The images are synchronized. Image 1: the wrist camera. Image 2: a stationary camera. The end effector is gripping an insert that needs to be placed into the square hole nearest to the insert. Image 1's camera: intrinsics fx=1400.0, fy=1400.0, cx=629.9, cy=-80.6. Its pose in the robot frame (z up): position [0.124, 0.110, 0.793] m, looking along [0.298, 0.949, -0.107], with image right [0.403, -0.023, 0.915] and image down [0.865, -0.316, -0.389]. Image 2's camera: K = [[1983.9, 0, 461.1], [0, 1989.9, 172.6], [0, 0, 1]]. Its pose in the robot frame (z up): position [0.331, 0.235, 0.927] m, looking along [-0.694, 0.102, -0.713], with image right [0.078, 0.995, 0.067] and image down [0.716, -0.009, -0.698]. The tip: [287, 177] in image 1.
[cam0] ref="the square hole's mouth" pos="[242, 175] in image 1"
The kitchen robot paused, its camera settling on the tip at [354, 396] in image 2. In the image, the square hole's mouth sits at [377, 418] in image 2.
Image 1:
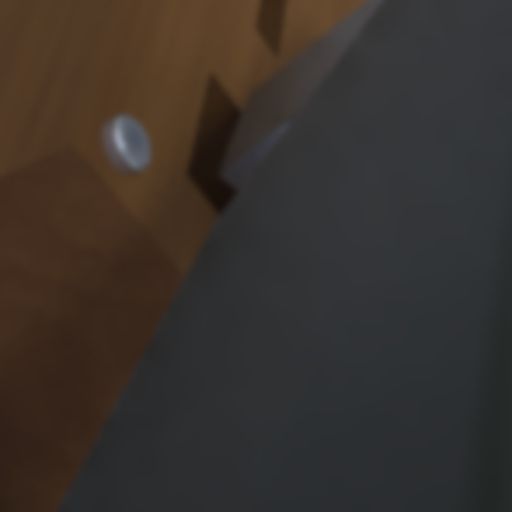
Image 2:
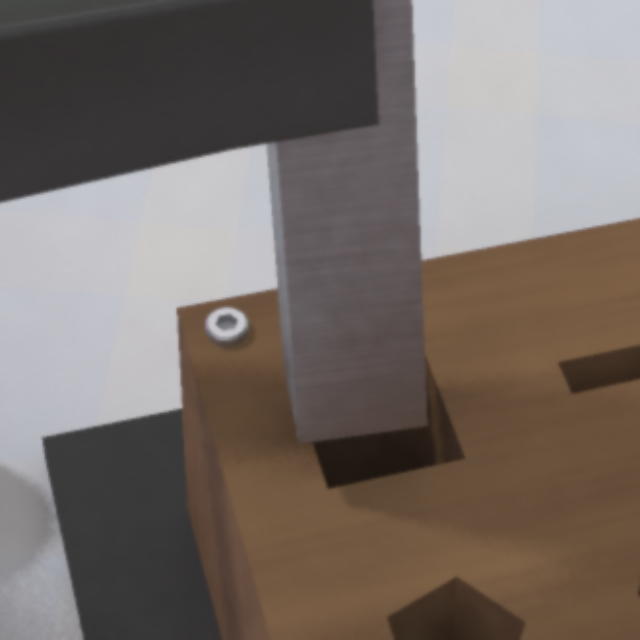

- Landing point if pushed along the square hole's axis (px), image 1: [239, 196]
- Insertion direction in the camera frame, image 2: [-0.07, 0.70, 0.71]
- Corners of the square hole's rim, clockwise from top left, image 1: [210, 70], [290, 176], [275, 284], [186, 174]
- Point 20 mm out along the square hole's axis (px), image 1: [402, 108]
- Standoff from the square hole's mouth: 5.9 mm
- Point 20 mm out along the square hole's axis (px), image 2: [383, 315]
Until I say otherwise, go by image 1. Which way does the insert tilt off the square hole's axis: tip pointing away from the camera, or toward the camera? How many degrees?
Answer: 9 deg away
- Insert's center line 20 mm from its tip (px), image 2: [346, 260]
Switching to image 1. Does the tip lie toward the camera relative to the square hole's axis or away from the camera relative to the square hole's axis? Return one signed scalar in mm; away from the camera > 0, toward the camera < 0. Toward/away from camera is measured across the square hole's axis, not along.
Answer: -2.6
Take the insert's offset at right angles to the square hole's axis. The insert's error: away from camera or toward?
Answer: Toward the camera.
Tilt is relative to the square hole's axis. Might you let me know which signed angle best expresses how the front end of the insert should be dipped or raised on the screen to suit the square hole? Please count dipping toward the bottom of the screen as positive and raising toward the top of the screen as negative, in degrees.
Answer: -13°
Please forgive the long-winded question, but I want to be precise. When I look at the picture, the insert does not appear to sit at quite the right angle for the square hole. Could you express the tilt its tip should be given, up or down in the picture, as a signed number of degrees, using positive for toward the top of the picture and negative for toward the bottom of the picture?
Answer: +13°
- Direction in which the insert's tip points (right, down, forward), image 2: [0.02, 0.86, 0.51]
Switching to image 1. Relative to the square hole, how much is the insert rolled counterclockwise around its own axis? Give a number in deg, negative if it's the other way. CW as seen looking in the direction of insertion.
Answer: -7
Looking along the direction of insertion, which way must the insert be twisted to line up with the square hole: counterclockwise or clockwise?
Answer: counterclockwise
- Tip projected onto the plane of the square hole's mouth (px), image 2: [352, 425]
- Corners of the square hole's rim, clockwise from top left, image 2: [291, 378], [424, 351], [465, 458], [327, 489]
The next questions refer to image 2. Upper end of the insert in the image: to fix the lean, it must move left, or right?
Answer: right
